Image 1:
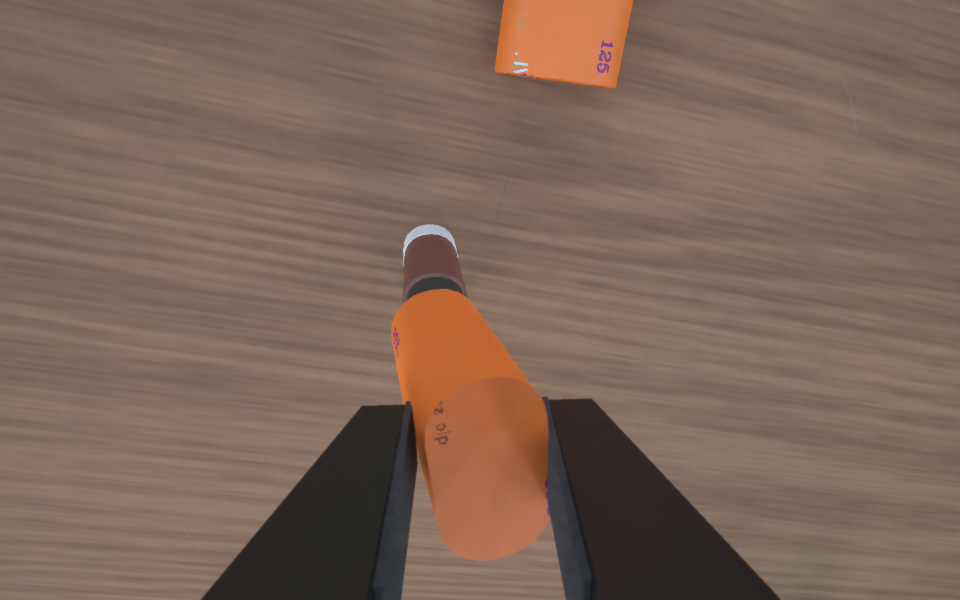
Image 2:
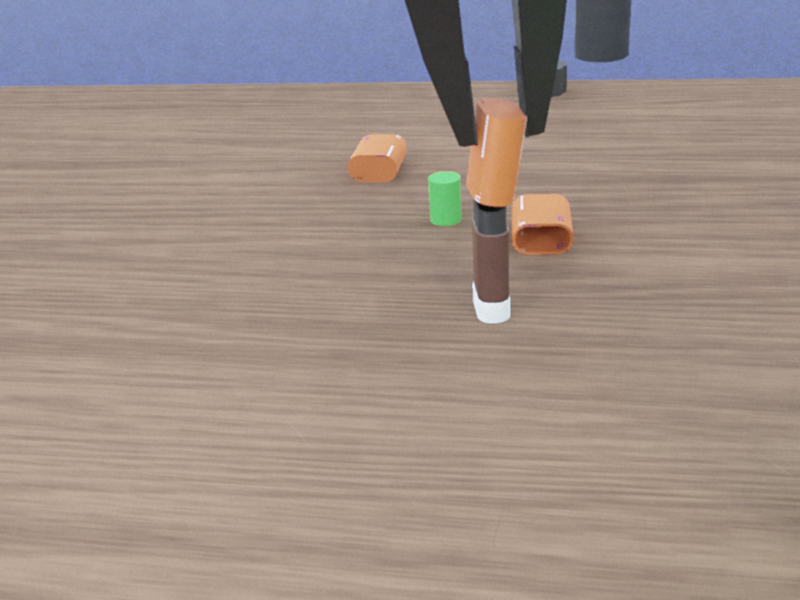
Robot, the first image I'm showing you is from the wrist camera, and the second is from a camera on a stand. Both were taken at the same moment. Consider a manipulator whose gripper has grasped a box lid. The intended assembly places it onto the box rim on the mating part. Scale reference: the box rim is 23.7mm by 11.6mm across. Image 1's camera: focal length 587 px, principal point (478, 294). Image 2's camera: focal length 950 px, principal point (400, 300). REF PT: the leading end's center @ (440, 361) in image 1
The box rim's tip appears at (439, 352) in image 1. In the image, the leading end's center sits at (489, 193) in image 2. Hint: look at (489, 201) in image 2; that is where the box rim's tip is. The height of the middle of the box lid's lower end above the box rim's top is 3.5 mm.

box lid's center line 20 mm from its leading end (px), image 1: (466, 416)
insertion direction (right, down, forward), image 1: [-0.11, -0.35, 0.93]
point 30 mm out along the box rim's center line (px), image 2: (488, 129)
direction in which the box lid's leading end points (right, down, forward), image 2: [-0.09, 0.88, 0.46]
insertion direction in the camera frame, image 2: [0.06, 0.87, 0.48]
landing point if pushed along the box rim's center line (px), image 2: (489, 201)
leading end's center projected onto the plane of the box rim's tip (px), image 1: (439, 352)
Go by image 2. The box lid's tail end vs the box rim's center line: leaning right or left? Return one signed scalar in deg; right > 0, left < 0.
8.5
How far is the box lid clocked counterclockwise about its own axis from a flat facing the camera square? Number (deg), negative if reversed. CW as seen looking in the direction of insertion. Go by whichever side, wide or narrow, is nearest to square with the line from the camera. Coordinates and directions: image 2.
15.8
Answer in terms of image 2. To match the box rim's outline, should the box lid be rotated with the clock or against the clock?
with
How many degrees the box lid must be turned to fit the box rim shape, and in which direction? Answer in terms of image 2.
4.7° clockwise
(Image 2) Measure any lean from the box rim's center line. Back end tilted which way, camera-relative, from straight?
Away from the camera.
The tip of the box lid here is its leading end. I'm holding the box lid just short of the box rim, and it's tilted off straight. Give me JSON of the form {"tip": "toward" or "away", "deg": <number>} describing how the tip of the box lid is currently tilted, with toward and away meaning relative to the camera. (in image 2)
{"tip": "toward", "deg": 2.0}
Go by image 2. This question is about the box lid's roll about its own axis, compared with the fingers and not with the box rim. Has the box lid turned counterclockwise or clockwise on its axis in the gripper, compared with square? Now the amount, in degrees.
4.9 degrees counterclockwise
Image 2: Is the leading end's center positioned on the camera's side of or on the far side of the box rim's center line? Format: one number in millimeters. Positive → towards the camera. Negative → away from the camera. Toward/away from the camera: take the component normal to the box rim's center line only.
0.0
